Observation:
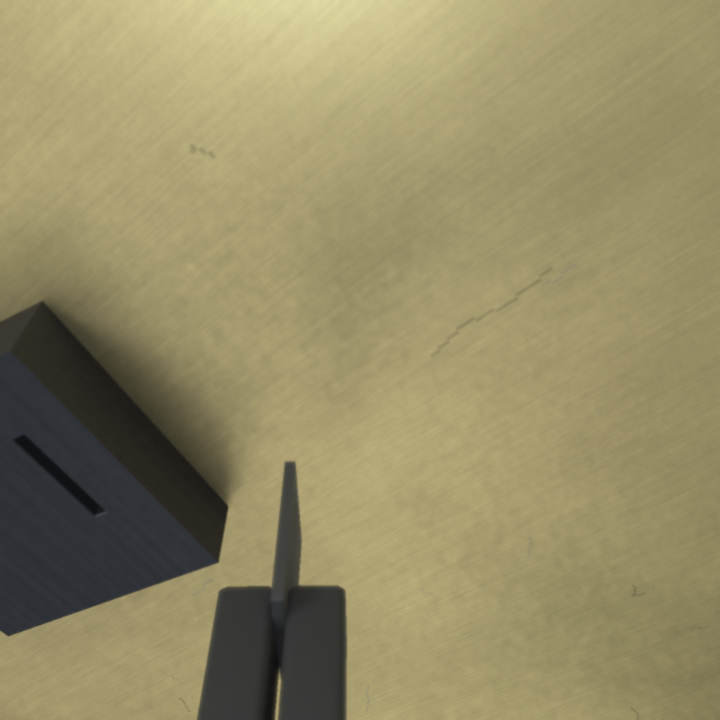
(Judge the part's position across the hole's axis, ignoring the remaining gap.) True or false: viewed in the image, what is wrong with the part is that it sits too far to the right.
True
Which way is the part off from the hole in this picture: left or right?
right
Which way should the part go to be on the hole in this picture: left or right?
left
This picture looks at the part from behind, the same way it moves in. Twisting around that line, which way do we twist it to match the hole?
Counterclockwise.
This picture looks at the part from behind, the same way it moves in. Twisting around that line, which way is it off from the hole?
Clockwise.
